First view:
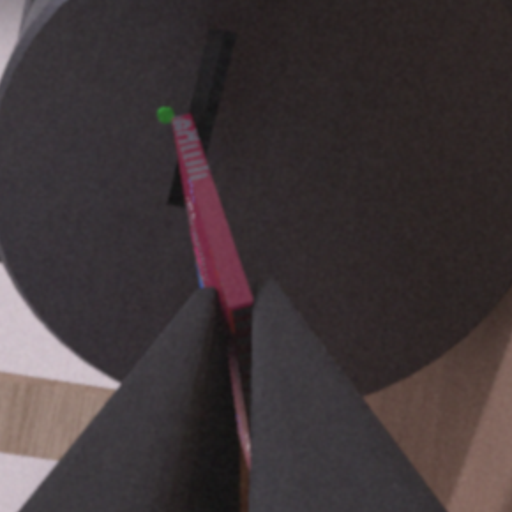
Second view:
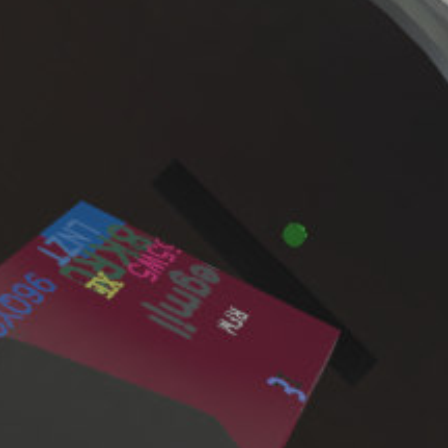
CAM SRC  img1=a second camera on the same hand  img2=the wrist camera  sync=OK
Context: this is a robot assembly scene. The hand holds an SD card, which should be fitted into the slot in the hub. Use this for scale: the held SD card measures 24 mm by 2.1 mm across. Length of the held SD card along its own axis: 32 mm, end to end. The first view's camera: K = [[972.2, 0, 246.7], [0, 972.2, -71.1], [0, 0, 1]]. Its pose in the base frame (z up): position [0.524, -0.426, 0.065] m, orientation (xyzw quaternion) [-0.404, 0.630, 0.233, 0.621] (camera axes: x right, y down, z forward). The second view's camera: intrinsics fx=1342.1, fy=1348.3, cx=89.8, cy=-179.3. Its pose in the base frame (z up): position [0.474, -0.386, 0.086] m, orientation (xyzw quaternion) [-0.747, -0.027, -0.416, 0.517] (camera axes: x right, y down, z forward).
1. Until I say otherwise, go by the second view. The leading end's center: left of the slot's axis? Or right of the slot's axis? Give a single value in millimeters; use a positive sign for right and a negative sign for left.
-3

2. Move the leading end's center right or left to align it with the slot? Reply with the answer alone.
Right

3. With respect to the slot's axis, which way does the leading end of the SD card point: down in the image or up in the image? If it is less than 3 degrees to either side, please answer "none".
Up

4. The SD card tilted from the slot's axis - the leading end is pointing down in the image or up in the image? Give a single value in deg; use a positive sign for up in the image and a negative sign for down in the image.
7

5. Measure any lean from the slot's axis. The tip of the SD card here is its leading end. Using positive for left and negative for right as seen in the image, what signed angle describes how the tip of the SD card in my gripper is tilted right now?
-7°

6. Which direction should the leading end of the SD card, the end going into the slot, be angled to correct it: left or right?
left

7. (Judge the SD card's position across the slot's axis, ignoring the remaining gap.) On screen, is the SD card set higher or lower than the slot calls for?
higher

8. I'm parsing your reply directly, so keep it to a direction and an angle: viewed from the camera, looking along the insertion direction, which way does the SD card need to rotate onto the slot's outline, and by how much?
clockwise 21°
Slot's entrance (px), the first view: [201, 121]
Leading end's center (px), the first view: [195, 204]
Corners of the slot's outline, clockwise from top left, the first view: [209, 27], [237, 33], [193, 209], [166, 204]
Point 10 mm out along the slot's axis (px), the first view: [202, 160]
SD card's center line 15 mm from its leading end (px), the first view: [220, 288]
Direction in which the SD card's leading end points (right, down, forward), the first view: [-0.22, -0.31, 0.93]
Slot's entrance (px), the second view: [261, 269]
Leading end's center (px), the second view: [203, 273]
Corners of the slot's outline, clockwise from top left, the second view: [175, 157], [379, 360], [352, 388], [150, 184]
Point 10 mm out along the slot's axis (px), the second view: [244, 297]
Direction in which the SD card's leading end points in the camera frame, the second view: [0.38, -0.04, 0.93]
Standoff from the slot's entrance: 13 mm
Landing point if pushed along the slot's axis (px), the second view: [230, 239]
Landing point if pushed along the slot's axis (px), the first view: [194, 147]
